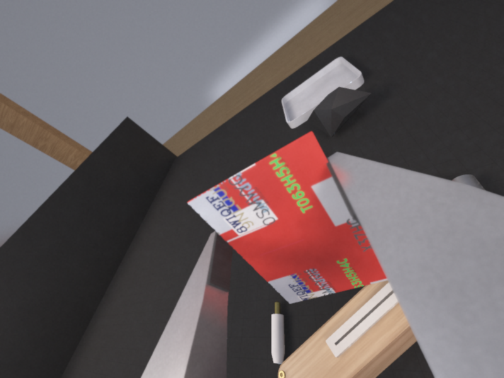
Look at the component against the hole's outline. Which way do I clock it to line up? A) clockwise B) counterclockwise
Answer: B

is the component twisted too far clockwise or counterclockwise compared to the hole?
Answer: clockwise

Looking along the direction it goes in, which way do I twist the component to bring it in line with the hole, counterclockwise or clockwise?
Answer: Twist it 25° counterclockwise.

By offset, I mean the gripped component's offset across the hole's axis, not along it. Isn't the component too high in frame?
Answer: Yes

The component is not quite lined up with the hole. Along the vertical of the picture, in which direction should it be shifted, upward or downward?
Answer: Downward

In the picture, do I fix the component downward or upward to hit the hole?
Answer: Fix it downward in the picture.

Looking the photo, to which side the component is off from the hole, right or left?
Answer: Left

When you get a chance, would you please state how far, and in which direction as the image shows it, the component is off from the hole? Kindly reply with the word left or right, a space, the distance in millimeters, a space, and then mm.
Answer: left 7 mm

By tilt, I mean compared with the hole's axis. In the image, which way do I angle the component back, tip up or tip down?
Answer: Tip up
